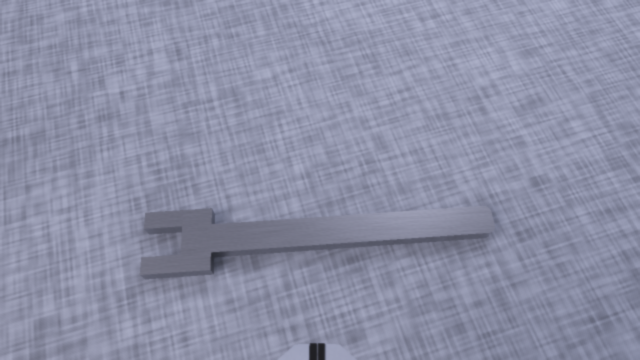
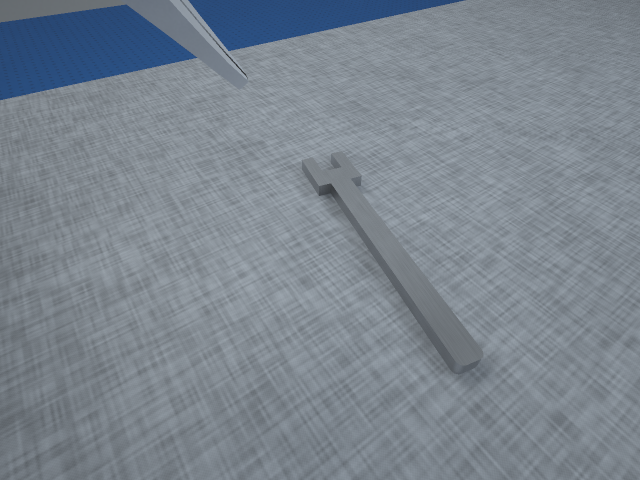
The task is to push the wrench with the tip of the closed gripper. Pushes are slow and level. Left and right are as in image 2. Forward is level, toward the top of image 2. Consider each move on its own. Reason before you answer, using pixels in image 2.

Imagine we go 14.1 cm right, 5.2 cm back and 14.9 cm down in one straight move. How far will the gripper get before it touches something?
Path of the gripper's tip: (243, 81) to (496, 366)
Height above the table: 11.8 cm to -3.1 cm
After 15.2 cm, a finger hits the wrench at (440, 308).
Answer: About 15.2 cm

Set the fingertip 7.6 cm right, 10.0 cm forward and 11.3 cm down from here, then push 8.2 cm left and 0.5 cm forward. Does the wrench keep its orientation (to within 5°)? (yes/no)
Center of mass: (371, 228)
Path: (372, 168) to (273, 164)
Looking along the push, its line passes 7.1 cm right of the center of mass.
Pushing on the right turns it counterclockwise.
Answer: no
